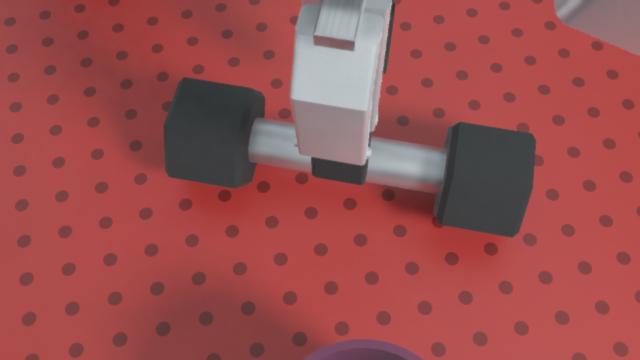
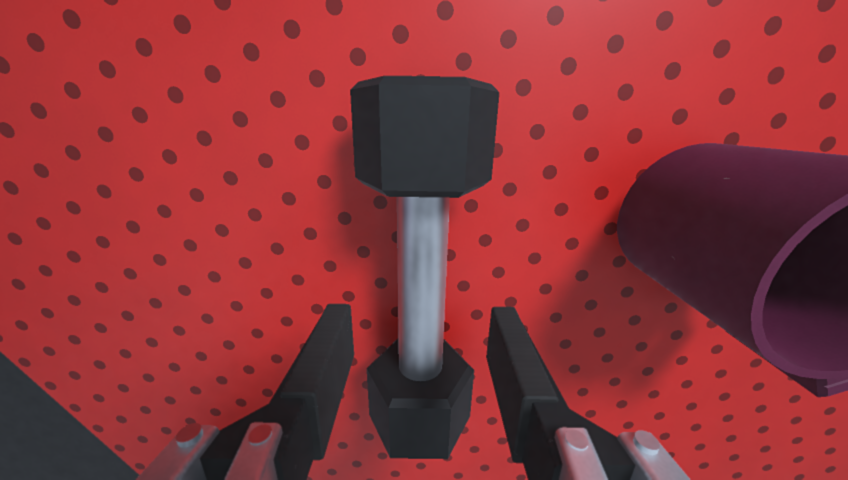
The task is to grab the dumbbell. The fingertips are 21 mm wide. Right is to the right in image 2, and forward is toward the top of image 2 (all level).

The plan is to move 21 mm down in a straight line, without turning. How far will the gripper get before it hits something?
All the way
